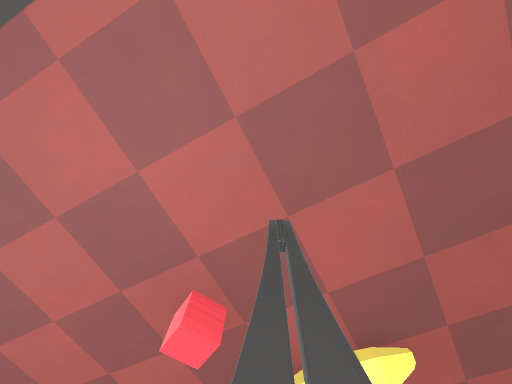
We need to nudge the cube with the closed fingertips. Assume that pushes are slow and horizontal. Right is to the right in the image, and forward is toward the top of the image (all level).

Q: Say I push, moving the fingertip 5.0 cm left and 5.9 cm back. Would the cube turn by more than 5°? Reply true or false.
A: true

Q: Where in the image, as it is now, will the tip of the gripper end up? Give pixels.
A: (193, 308)
